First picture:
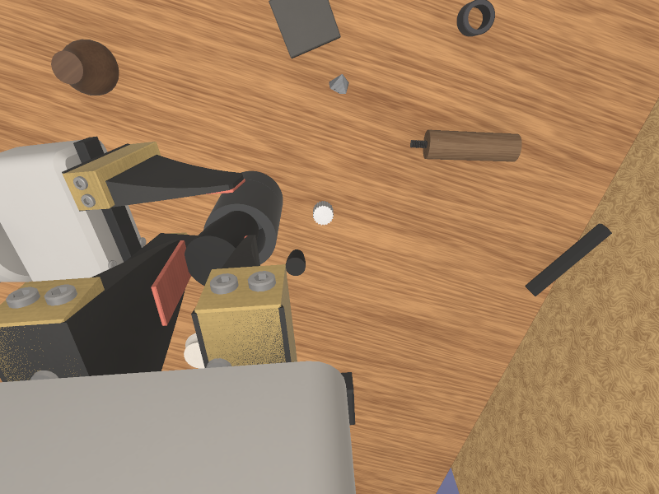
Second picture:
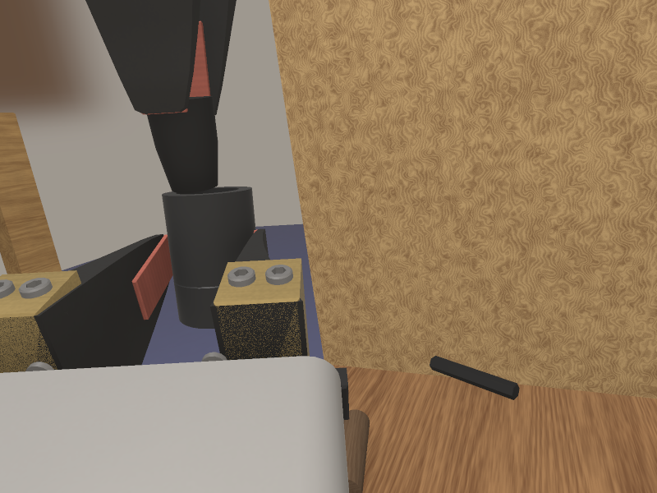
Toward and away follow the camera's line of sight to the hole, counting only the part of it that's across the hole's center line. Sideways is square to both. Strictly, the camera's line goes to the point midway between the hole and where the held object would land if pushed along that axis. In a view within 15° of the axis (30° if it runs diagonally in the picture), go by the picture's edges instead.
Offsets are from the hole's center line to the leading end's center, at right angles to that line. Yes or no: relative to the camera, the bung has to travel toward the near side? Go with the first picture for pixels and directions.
No
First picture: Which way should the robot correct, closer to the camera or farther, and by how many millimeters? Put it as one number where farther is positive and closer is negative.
+4.8 mm
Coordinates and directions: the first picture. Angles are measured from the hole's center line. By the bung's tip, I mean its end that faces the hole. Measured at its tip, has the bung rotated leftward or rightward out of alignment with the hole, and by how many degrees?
Rightward, 8°
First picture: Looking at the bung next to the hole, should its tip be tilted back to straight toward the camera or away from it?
Its tip should be tilted back away from the camera.
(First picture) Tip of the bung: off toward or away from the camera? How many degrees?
Toward, 4°
